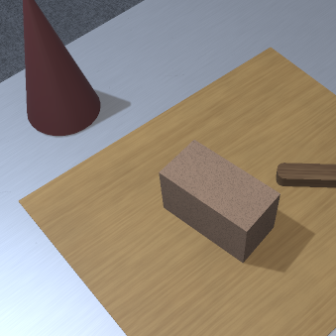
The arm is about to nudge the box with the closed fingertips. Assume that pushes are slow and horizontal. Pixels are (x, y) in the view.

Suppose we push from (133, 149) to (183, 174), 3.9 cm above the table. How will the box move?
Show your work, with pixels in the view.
In the view, it goes mostly right.
The center of mass is at (218, 201). Projected to the push's height, it's at (218, 192).
The push's line passes through the center of mass.
Pushing right, through the center of mass, slides it with almost no turn.
Answer: It slides along with almost no turn.
